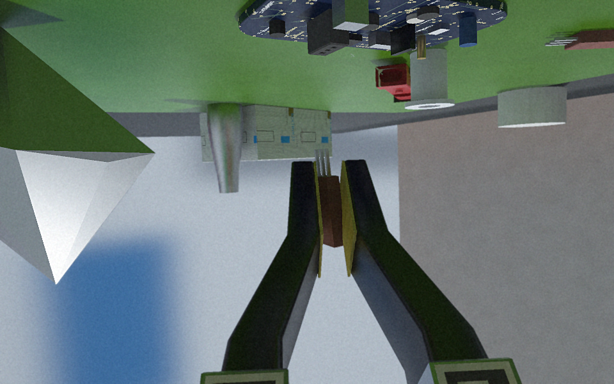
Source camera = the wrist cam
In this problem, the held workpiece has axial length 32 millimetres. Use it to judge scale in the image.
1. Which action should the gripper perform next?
Tilt the held workpiece's back end 4° left and 2° to the near side, pivoting on its tip. Turn it 2° clockwise, as seen from its back end. Move the held workpiece 3.3 mm right and 5.0 mm to the near side. Then slide it straight in.
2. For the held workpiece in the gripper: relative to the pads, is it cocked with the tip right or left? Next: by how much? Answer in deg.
5° left
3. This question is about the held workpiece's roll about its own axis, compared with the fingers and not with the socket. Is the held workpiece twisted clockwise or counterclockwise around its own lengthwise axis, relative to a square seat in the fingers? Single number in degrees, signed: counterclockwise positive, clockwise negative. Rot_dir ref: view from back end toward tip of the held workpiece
-23
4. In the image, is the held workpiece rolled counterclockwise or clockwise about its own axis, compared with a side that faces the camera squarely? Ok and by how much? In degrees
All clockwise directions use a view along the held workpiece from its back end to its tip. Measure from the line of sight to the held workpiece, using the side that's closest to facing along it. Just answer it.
28° clockwise
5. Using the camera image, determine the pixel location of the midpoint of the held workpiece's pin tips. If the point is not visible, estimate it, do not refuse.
(320, 149)
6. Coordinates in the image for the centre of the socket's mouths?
(327, 50)
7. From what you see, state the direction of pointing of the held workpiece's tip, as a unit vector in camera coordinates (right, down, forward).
[-0.12, -0.99, -0.11]
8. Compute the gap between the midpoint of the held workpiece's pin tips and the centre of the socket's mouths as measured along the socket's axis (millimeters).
29.8
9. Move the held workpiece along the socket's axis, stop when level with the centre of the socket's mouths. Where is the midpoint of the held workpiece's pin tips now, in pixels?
(317, 54)
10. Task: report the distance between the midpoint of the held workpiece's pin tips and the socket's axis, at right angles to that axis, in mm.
6.0
